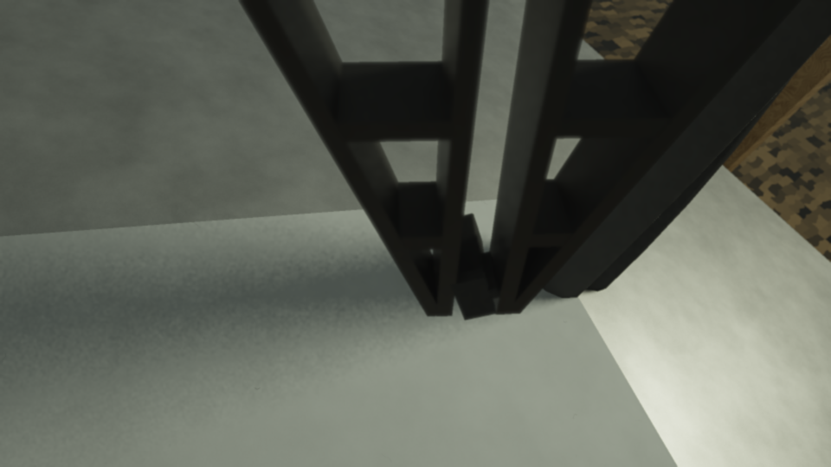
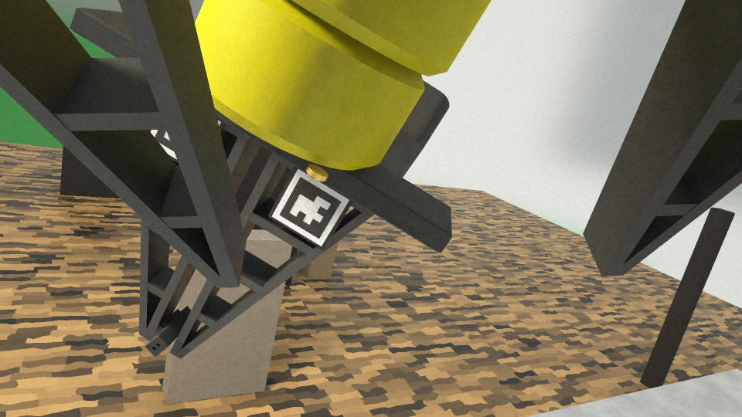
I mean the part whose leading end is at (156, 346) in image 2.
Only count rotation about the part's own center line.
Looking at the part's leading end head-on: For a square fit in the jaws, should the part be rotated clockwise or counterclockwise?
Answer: Counterclockwise
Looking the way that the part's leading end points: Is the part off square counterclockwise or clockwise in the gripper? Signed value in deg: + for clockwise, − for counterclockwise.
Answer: -18
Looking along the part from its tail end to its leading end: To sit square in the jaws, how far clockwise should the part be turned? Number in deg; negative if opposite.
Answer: 18
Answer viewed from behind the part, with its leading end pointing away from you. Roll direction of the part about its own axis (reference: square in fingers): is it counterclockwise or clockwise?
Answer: Counterclockwise
